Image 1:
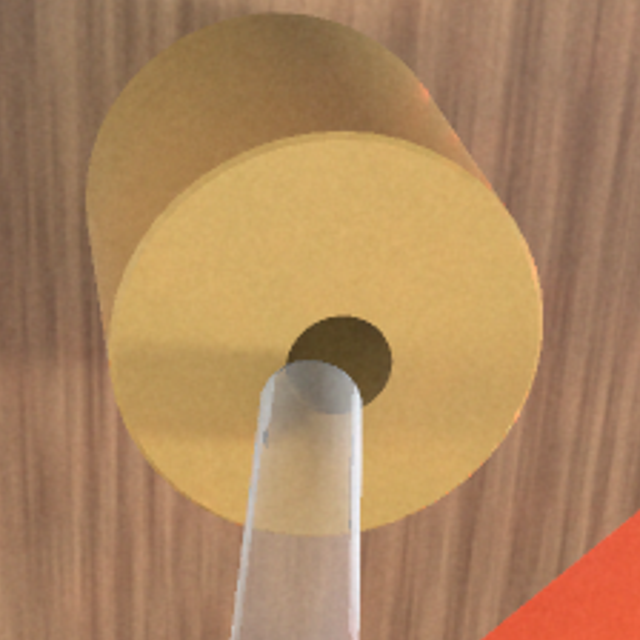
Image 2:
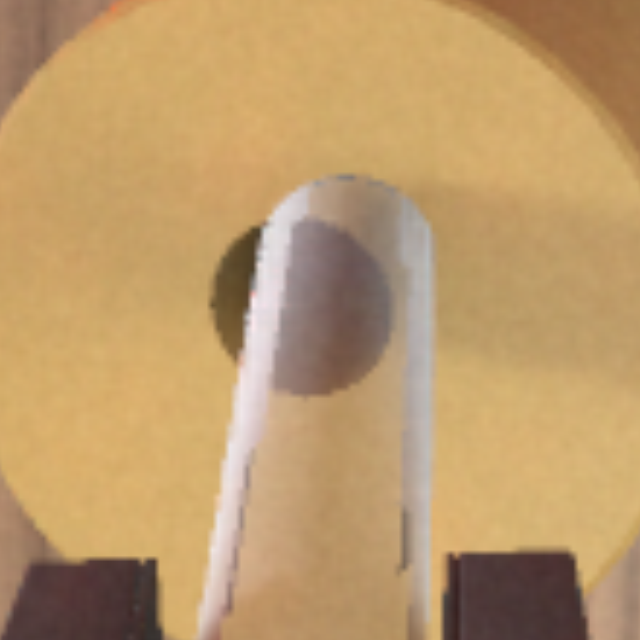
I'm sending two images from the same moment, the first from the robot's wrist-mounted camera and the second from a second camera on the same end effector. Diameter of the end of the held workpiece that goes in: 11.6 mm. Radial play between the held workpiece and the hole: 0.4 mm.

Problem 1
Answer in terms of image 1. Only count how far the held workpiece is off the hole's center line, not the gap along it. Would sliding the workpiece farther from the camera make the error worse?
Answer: Yes
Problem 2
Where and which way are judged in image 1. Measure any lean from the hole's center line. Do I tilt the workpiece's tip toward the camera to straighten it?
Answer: Yes.
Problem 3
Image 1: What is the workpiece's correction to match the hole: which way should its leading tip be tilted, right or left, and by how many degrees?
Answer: Left, 9 degrees
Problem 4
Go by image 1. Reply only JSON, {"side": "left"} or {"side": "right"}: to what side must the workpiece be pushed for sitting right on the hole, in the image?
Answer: {"side": "right"}
